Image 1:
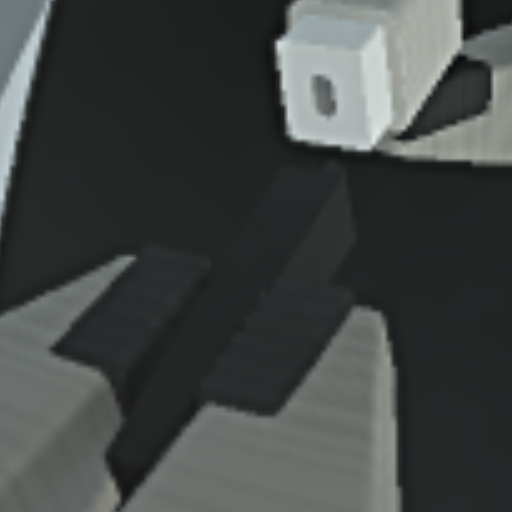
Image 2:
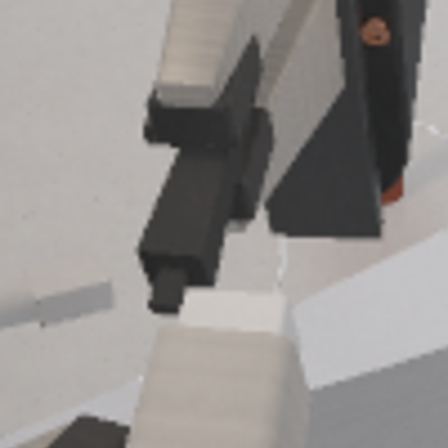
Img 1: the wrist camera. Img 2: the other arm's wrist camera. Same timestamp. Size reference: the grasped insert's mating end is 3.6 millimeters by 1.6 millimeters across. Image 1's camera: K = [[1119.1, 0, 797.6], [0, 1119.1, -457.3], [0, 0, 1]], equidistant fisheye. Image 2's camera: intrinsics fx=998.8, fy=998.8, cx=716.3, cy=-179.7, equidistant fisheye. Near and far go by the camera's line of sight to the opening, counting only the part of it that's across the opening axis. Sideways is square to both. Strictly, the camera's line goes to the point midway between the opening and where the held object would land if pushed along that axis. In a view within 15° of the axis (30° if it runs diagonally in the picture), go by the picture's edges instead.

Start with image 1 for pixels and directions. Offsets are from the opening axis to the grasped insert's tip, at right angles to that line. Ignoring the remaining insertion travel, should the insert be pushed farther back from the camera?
No.

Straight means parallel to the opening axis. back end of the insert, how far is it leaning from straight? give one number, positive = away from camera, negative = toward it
-2°

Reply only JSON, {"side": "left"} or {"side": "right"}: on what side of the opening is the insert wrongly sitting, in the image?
{"side": "right"}

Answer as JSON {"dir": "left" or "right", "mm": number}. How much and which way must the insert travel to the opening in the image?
{"dir": "left", "mm": 5.1}

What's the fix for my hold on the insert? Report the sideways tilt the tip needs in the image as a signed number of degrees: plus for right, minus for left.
2°

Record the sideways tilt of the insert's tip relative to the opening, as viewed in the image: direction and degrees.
Left, 2°
